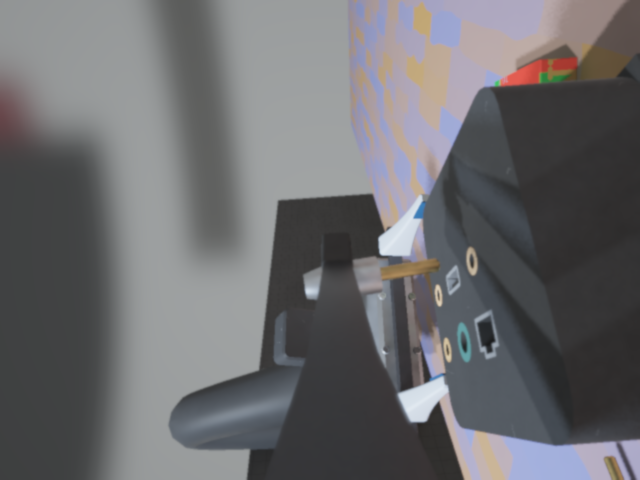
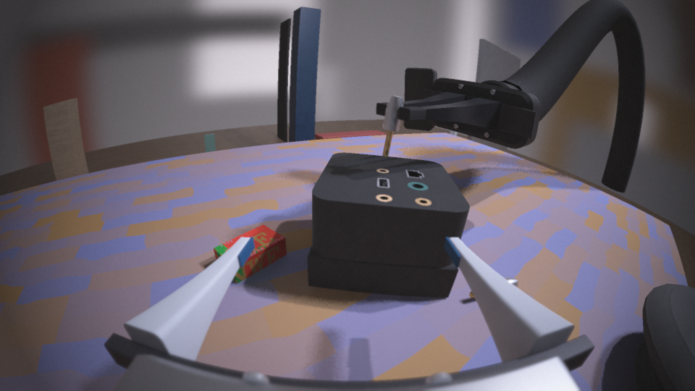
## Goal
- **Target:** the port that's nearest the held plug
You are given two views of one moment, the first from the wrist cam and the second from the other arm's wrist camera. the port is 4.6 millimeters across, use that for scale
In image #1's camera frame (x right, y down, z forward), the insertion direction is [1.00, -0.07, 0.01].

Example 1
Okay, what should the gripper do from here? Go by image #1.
Tilt the held plug's rear end 5.1 deg toward the top of the picture, pivoting on its leading end. Shift the held plug 0.0008 m further from the camera. Then slide it straight in.
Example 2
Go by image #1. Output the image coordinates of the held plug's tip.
(438, 264)
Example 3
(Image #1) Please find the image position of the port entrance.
(471, 261)
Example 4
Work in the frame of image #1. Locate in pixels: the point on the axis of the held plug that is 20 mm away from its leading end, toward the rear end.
(371, 275)
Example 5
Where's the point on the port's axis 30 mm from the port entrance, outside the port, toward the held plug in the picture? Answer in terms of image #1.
(370, 268)
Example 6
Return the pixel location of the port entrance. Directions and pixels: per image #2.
(382, 170)
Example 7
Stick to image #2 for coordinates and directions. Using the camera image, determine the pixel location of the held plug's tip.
(385, 156)
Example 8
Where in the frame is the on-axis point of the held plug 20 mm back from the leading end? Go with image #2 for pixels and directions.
(391, 126)
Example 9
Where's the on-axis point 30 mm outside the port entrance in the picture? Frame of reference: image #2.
(387, 126)
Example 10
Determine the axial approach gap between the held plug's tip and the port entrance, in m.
0.0101
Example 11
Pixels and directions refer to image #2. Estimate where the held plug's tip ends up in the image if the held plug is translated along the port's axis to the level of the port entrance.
(383, 170)
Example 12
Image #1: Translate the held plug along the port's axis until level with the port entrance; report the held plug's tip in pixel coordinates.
(472, 262)
